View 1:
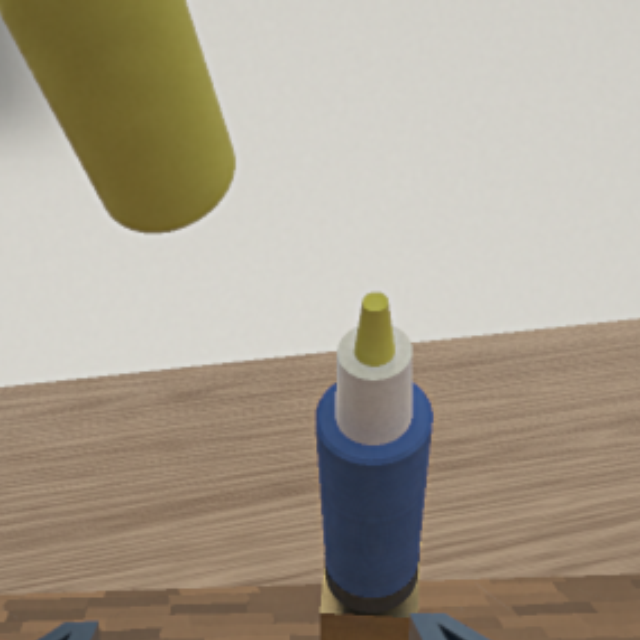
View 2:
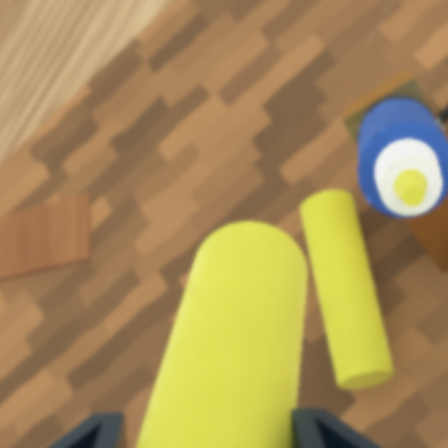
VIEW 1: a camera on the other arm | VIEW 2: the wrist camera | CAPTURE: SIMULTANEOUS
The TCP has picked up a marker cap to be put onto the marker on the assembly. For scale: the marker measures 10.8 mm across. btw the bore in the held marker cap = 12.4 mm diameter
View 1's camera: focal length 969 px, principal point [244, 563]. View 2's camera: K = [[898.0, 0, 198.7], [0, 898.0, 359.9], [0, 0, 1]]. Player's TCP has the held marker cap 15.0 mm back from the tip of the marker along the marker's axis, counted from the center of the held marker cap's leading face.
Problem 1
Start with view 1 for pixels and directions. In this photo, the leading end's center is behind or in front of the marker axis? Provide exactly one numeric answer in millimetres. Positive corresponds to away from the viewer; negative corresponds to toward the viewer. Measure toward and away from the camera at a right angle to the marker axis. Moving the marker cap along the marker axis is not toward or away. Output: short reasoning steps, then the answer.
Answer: Leading end at [167, 175], marker at [375, 301]
Gap along the axis ≈ 15.0 mm
Pushed straight on, it lands at [188, 272]
Its miss has a component of 51.9 px away from the viewer
Scale that way ≈ 5.89 px/mm
Offset = 51.9 / 5.89 = 8.8 mm
Answer: 8.8
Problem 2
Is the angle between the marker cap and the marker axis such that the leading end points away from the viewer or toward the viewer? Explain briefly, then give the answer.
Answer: Leading end at [167, 175]
20 mm back along its center line: [106, 33]
If it were straight, that would be at [130, 4]
The difference has a component of 20.8 px toward the viewer
At about 6.26 px/mm, that's 20.8 / 6.26 = 3.3 mm
Its rear end leans asin(3.3 / 20) = 9° that way, so its leading end points away from the viewer
Answer: away
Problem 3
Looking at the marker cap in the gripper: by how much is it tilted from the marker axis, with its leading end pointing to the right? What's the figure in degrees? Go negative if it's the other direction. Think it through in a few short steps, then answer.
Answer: Leading end at [167, 175]
20 mm back along its center line: [106, 33]
If it were straight, that would be at [130, 4]
The difference has a component of 25.0 px to the left
At about 10.37 px/mm, that's 25.0 / 10.37 = 2.4 mm
Its rear end leans asin(2.4 / 20) = 7° that way, so its leading end points to the right
Answer: 7
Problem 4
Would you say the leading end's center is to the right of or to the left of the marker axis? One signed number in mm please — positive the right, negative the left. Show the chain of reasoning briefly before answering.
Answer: Leading end at [167, 175], marker at [375, 301]
Gap along the axis ≈ 15.0 mm
Pushed straight on, it lands at [188, 272]
Its miss has a component of 183.1 px to the left
Scale that way ≈ 8.01 px/mm
Offset = 183.1 / 8.01 = 22.9 mm
Answer: -22.9
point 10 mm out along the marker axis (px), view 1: [376, 238]
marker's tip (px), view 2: [413, 196]
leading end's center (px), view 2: [250, 273]
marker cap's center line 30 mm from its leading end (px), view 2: [226, 393]
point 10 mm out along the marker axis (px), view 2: [417, 210]
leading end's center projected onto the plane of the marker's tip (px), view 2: [261, 247]
